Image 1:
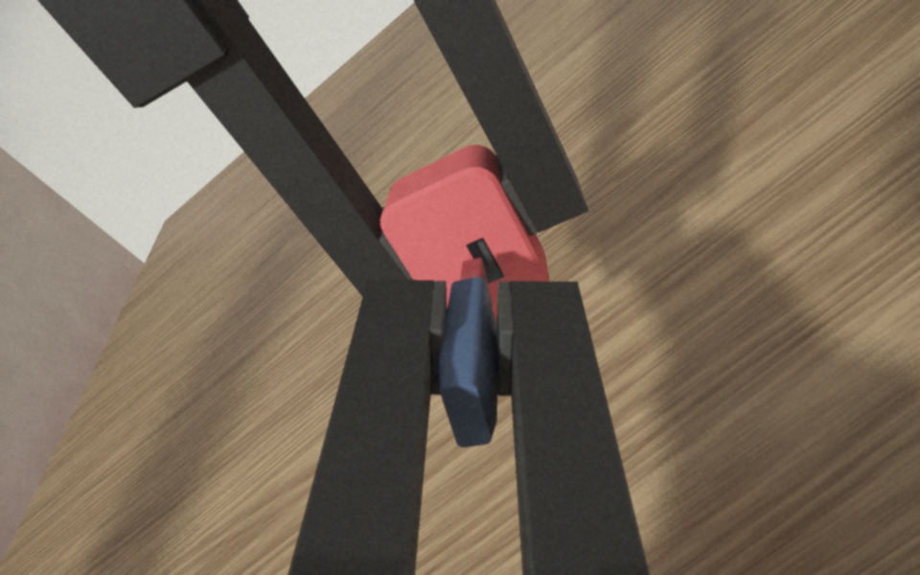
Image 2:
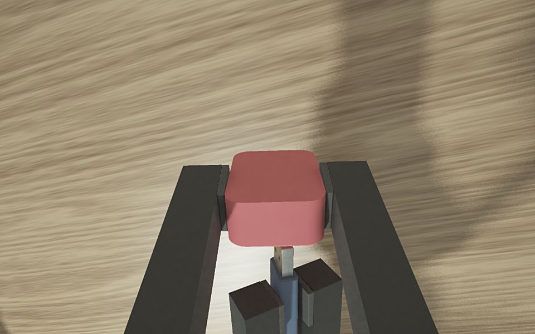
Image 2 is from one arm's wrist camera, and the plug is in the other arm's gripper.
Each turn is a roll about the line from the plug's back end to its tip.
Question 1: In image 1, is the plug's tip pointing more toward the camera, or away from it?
Away
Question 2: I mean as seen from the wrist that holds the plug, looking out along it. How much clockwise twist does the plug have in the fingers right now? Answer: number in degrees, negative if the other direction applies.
-14
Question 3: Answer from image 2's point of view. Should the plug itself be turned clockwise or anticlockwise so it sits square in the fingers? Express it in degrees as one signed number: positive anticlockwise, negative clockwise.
14
